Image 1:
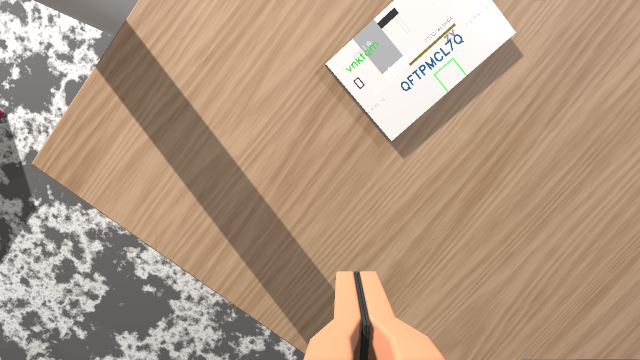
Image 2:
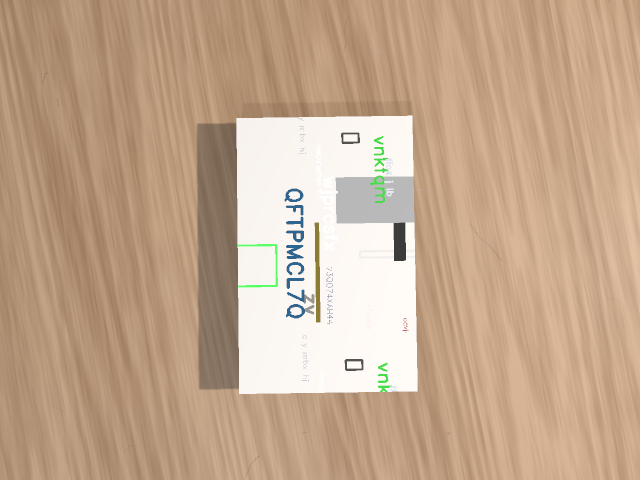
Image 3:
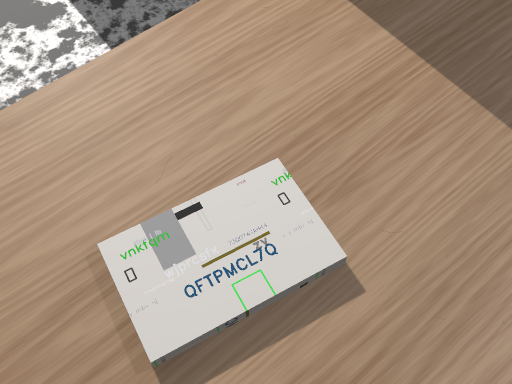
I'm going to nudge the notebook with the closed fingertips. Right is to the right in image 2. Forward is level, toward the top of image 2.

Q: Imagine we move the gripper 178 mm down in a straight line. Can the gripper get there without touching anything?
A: No.
